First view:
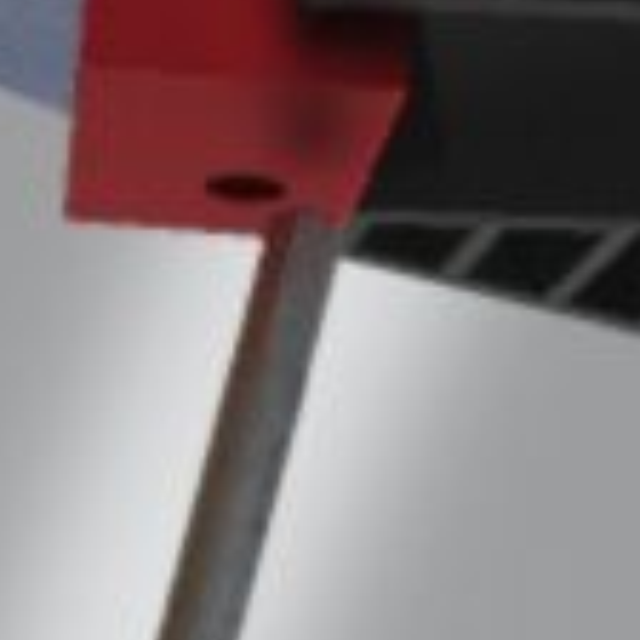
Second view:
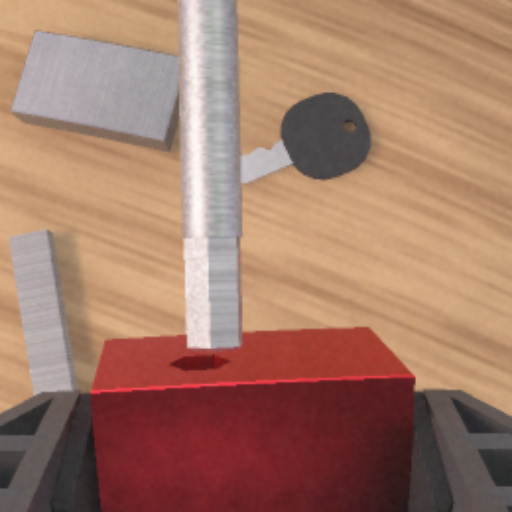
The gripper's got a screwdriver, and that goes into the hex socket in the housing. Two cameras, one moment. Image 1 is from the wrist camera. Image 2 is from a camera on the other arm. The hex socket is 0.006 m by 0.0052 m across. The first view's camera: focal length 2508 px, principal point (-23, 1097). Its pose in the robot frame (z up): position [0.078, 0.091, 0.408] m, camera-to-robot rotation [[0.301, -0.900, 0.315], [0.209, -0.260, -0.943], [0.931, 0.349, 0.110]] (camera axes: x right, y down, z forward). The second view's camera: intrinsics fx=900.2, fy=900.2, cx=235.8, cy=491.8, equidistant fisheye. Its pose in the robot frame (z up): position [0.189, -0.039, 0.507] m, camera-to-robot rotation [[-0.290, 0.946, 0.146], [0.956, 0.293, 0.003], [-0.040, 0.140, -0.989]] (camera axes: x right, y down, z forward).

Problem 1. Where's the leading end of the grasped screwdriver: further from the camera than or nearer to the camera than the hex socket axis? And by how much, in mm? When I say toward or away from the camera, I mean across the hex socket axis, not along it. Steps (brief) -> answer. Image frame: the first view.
The first view: leading end at (308, 222), hex socket at (245, 188)
The second view: leading end at (215, 349), hex socket at (199, 362)
Let g be the gap along the axis, d the offset away from the first view's camera, and s the offset to the right in the first view
s ≈ 4.4 mm
In the first view it looks 1.8 mm out along the axis: 0.95 g + 0.32 d = 1.8
In the second view it looks 1.4 mm across the axis (right is positive): -0.99 d + 0.11 s = 1.4
Solving: g = 2.2 mm, d = -0.9 mm
Answer: 0.9 mm nearer
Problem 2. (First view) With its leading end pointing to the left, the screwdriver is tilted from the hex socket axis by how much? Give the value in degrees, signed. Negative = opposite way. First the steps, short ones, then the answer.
Leading end at (308, 222)
20 mm back along its center line: (230, 516)
If it were straight, that would be at (281, 526)
The difference has a component of 51.1 px to the left
At about 15.23 px/mm, that's 51.1 / 15.23 = 3.4 mm
Its tail end leans asin(3.4 / 20) = 10° that way, so its leading end points to the right
Answer: -10
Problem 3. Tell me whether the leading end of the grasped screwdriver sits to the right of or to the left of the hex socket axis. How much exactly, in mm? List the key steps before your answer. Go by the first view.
Leading end at (308, 222), hex socket at (245, 188)
Gap along the axis ≈ 2.3 mm
Pushed straight in, it lands at (312, 187)
Its miss has a component of 66.3 px to the right
Scale that way ≈ 15.19 px/mm
Offset = 66.3 / 15.19 = 4.4 mm
Answer: 4.4 mm right
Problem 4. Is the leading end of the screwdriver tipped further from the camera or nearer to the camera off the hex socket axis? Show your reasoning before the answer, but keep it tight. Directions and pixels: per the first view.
If it were straight, the screwdriver would be seen about 72° from end-on
It's seen about 70° from end-on
Its tail end leans 72 - 70 = 2° nearer to the camera, so its leading end points further from the camera
Answer: further
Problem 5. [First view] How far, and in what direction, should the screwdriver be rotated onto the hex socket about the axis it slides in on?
19 degrees clockwise
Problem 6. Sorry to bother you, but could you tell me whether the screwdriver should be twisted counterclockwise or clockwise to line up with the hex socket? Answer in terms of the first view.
Clockwise
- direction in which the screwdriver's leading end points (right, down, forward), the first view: [0.26, -0.97, 0.00]
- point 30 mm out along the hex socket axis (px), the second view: (185, 41)
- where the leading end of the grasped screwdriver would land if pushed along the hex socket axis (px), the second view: (216, 374)
